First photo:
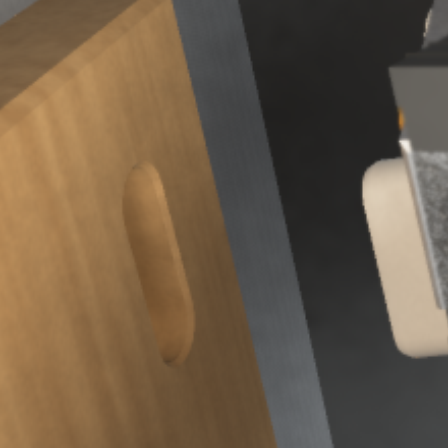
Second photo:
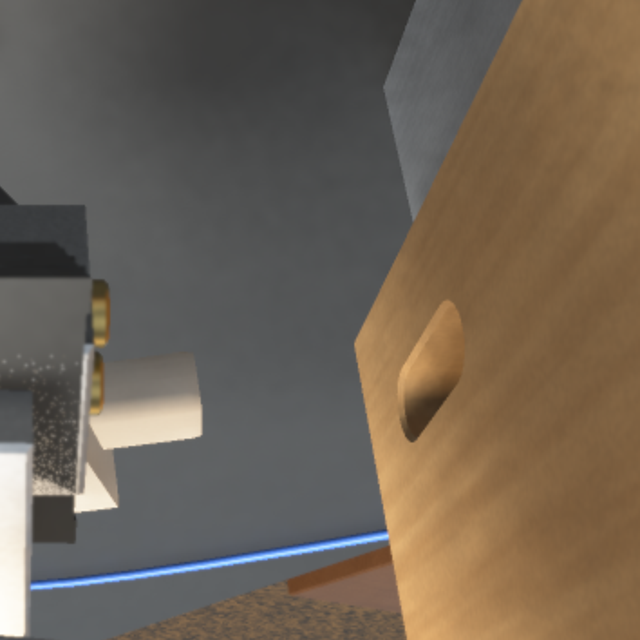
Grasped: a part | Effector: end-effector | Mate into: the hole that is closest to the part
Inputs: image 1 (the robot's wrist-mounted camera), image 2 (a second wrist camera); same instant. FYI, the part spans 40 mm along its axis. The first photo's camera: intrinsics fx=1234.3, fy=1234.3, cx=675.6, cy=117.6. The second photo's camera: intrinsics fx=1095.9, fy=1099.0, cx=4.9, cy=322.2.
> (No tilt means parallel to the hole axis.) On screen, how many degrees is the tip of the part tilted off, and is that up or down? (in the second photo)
6°, up

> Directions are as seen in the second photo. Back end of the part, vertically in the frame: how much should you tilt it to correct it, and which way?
6°, up

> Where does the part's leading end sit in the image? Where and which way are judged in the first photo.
(389, 261)

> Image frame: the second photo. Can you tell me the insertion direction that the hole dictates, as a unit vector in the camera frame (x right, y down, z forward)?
[1.00, -0.04, -0.05]

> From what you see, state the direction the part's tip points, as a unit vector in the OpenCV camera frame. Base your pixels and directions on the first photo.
[-0.98, 0.13, 0.15]

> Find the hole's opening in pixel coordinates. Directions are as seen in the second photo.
(427, 375)

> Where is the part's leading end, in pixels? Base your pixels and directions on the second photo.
(197, 396)

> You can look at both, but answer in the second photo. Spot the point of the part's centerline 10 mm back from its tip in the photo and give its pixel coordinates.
(117, 406)

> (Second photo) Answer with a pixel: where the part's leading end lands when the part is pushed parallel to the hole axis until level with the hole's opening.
(428, 388)

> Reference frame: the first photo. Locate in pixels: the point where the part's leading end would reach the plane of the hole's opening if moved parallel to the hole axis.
(153, 267)

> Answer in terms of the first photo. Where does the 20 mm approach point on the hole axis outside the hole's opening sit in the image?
(325, 262)

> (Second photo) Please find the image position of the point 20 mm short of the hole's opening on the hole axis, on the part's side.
(263, 380)

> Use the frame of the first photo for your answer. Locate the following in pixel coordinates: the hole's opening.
(160, 266)

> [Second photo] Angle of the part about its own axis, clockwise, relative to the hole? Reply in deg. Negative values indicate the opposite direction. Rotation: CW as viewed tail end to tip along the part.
12
